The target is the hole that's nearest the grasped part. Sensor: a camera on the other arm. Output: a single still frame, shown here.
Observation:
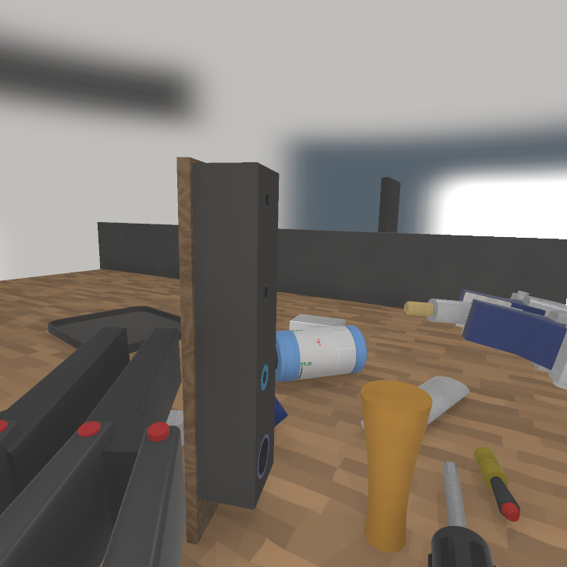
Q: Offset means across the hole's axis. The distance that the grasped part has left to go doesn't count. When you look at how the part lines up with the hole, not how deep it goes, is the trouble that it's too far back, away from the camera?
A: No
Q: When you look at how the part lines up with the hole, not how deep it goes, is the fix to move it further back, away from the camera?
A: Yes
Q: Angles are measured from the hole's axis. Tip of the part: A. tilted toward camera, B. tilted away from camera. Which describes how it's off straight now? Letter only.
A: A
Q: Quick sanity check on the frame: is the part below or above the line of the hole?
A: Below
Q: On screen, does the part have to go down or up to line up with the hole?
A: Up
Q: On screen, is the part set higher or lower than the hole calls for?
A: lower
